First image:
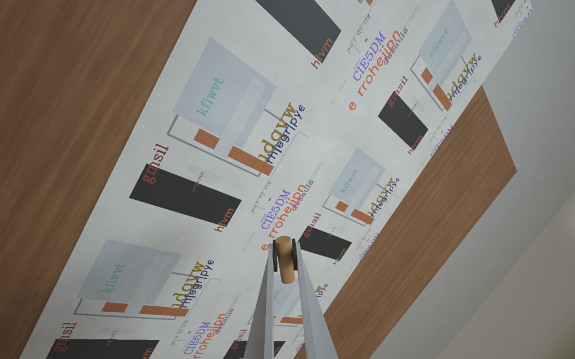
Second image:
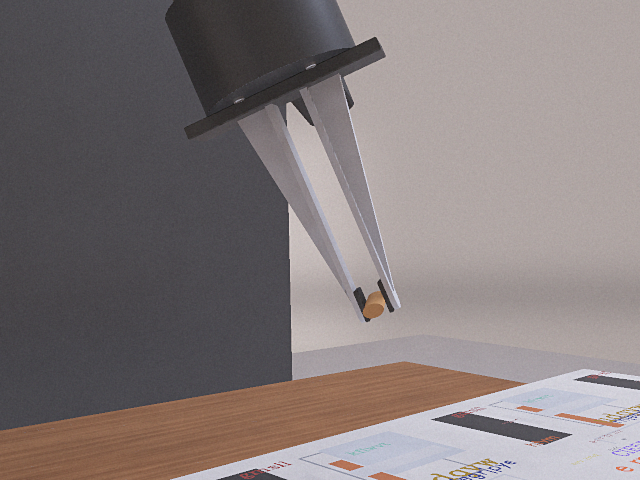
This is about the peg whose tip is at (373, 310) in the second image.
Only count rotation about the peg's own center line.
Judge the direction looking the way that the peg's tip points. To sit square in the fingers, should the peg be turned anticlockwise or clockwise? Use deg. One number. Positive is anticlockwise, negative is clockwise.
-5.7
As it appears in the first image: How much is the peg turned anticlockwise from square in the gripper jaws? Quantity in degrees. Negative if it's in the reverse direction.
5.7
